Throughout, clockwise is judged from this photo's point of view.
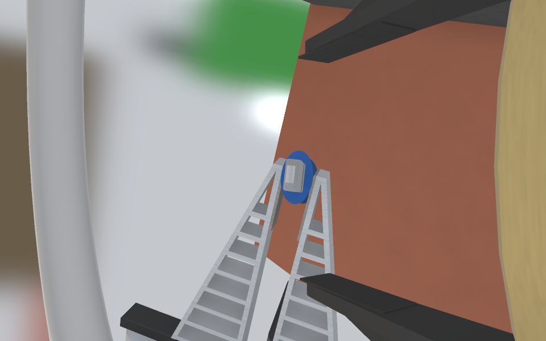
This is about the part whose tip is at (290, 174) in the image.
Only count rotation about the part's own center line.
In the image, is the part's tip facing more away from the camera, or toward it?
Toward

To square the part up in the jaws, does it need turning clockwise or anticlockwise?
Clockwise
